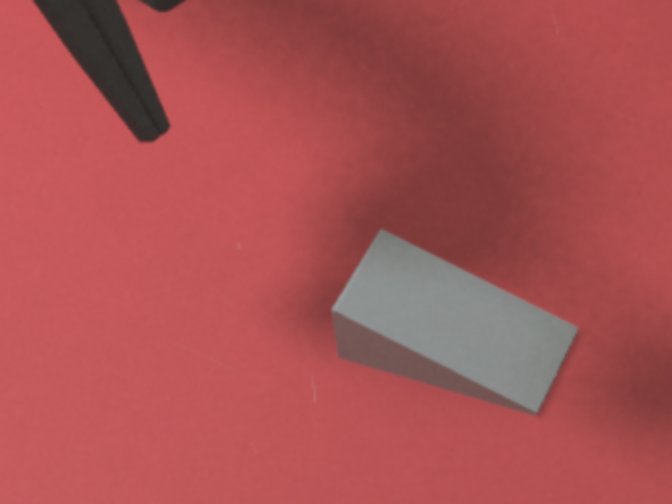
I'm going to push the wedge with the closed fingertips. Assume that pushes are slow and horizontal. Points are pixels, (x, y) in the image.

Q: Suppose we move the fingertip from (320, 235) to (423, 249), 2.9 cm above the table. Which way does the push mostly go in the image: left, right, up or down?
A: right

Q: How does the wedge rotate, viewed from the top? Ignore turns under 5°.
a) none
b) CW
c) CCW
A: b
